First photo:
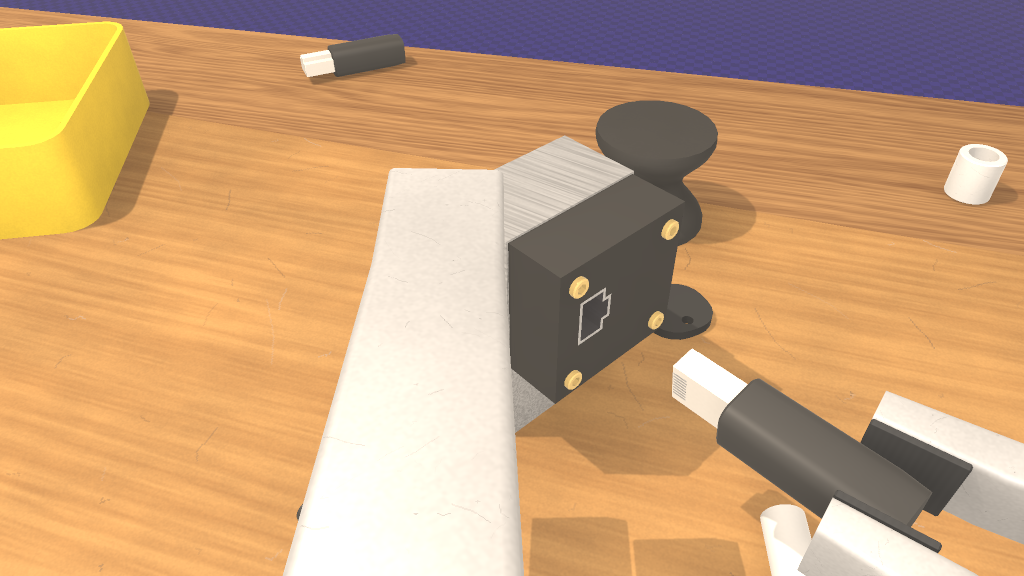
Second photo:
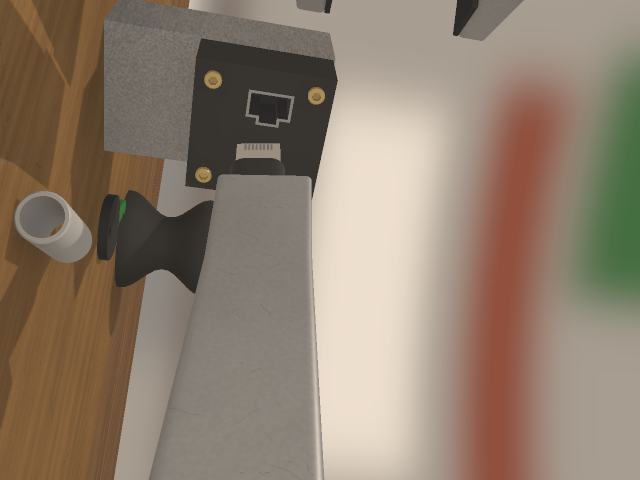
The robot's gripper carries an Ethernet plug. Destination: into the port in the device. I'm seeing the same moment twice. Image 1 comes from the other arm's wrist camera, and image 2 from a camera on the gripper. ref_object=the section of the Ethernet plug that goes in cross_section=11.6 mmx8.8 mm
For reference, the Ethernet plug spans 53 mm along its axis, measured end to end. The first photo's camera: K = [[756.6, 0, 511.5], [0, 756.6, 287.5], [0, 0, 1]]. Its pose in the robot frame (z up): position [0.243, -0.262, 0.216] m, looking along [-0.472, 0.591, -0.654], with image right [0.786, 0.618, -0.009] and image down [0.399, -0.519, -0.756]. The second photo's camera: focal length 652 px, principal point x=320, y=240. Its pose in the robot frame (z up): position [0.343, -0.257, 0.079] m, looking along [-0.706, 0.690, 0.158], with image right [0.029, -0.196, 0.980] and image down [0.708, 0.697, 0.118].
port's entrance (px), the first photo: x=591, y=316
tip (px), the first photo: x=681, y=372
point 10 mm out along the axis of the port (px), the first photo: x=622, y=338
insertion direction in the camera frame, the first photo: [-0.67, -0.48, 0.57]
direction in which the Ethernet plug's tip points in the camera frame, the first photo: [-0.67, -0.48, 0.56]
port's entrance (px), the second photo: x=269, y=106
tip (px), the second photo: x=259, y=154
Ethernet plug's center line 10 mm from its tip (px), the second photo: x=258, y=172
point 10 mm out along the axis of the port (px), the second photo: x=269, y=120
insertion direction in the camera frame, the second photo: [-0.06, -0.58, 0.81]
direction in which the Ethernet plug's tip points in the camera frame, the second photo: [-0.06, -0.58, 0.81]
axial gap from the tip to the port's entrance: 24.8 mm
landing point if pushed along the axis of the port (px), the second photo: x=260, y=115
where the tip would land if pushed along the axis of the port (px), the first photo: x=600, y=317
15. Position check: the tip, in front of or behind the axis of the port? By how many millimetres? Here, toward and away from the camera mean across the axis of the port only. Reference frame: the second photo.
behind, 3.1 mm
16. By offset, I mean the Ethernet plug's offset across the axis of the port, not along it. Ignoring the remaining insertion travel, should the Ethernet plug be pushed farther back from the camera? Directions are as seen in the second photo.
No.
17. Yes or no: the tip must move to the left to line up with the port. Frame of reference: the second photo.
no
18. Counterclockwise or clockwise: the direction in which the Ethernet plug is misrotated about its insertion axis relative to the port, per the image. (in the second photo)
counterclockwise
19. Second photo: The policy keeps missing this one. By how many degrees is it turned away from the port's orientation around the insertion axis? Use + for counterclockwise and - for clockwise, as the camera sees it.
9°
